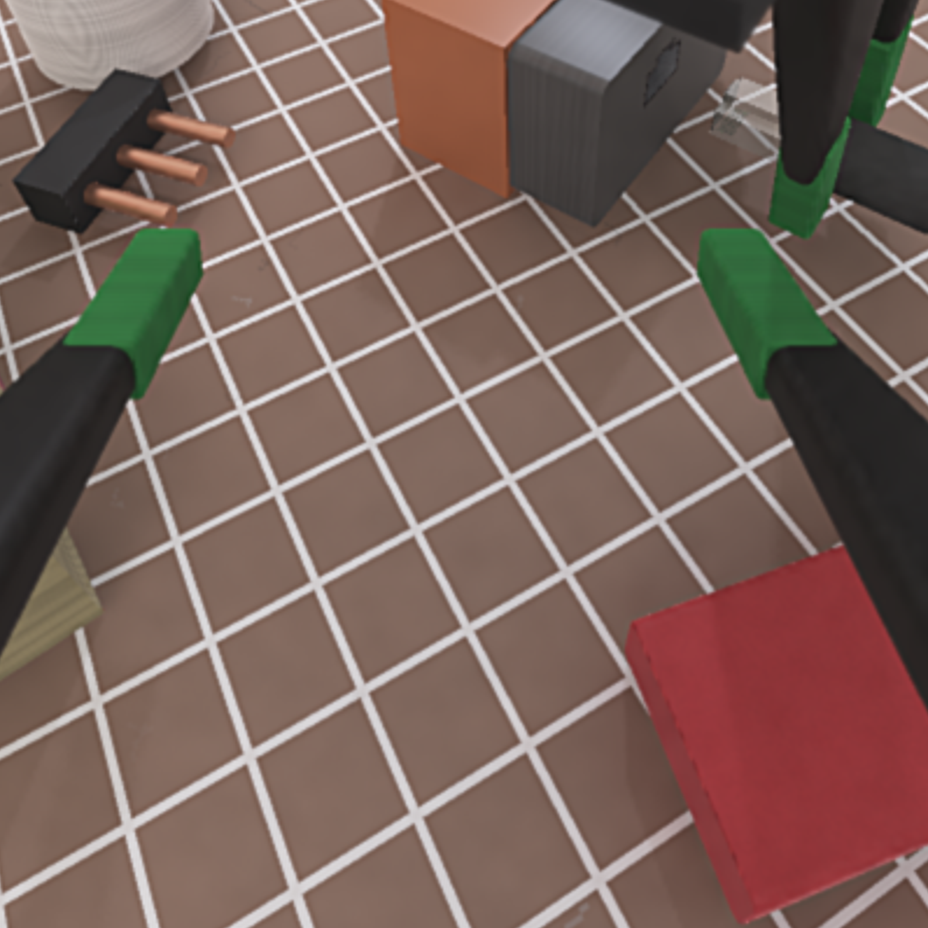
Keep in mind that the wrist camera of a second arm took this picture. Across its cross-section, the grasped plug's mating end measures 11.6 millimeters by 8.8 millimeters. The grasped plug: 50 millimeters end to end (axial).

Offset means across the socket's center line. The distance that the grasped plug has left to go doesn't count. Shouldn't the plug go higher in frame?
Yes
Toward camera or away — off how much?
10 mm away from the camera.
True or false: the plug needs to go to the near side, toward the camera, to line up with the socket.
True
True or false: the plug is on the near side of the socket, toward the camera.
False
